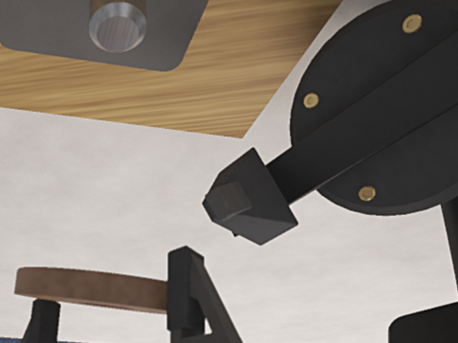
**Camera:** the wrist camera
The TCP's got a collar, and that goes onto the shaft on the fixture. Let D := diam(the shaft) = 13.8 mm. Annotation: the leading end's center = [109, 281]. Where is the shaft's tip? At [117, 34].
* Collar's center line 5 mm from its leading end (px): [106, 300]
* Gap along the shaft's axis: 52 mm
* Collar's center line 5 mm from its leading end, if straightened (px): [108, 299]
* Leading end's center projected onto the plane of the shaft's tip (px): [111, 115]
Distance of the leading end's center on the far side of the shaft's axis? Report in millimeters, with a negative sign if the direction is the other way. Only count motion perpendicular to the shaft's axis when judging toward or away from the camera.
+27
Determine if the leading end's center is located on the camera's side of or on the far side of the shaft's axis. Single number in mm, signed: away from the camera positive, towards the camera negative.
+27
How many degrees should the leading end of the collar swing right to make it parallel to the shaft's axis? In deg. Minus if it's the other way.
-6.5
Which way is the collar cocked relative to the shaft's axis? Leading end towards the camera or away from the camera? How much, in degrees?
Towards, 17.1°
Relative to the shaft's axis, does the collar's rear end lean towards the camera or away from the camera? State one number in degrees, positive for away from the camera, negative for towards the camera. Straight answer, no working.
+17.1
